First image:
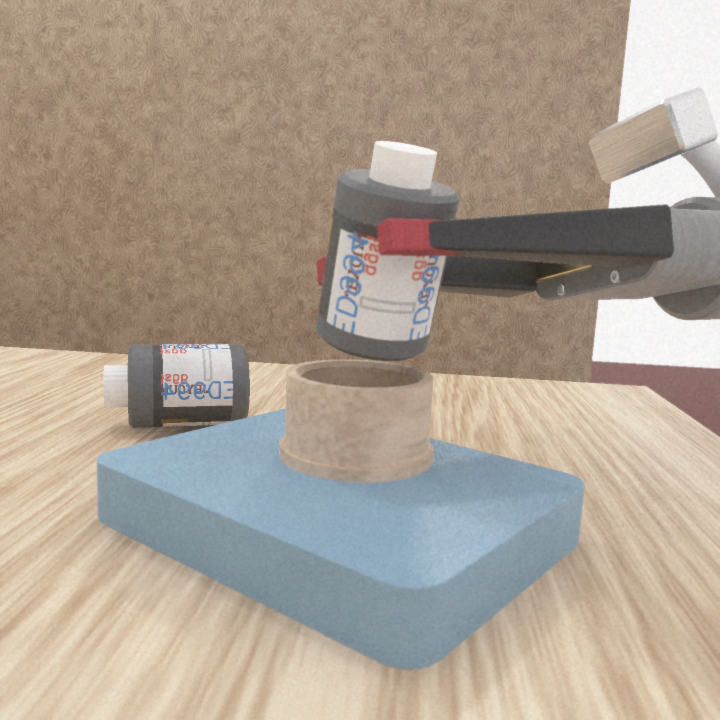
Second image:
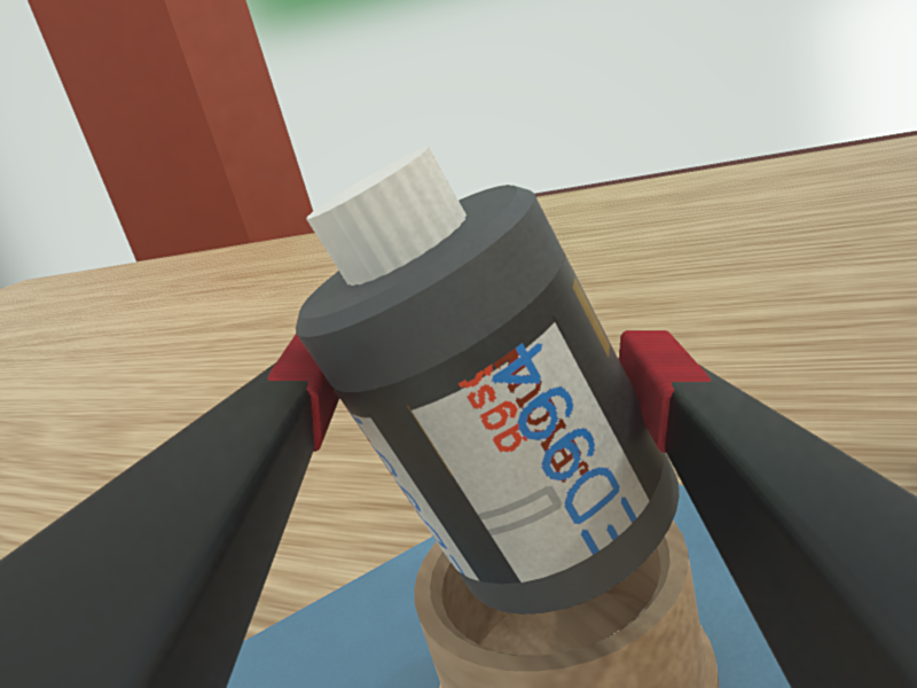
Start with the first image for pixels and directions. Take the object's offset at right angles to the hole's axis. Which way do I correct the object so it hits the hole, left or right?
left
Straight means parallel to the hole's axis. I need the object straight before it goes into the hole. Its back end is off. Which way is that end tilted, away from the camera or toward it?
Toward the camera.
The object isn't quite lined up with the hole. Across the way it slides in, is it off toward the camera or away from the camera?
away
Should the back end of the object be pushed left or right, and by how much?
Left, 7°
